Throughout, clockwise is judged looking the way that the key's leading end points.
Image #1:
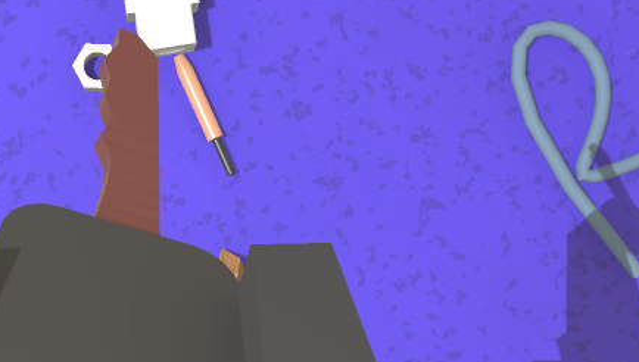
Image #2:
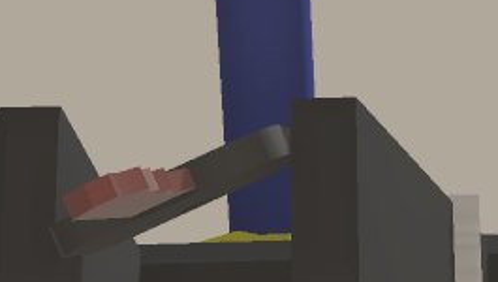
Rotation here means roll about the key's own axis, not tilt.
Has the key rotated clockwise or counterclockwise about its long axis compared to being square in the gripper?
Clockwise
